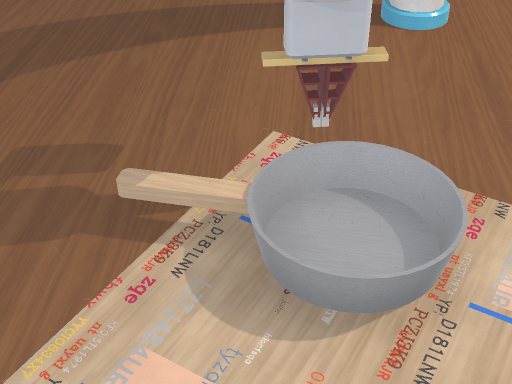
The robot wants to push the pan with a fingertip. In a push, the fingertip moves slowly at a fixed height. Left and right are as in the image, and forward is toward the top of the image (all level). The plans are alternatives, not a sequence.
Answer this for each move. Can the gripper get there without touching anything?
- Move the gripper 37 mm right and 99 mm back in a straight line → Yes.
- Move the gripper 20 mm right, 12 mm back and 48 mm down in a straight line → No.
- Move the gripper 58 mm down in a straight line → No.
